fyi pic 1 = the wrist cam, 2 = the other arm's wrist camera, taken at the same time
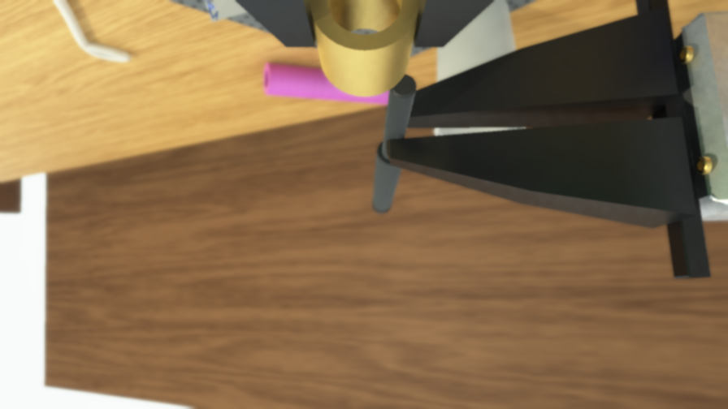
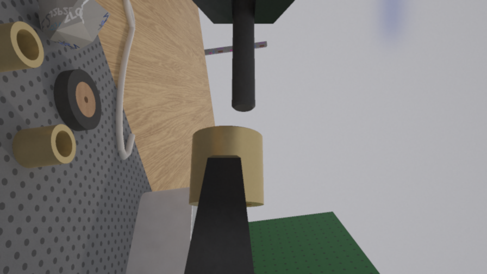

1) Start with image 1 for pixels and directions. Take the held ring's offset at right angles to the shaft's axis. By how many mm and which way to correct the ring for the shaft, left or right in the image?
10.3 mm right
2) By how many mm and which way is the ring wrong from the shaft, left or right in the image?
10.3 mm left
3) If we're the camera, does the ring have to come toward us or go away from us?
toward us
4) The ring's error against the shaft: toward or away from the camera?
Away
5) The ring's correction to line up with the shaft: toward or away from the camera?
Toward
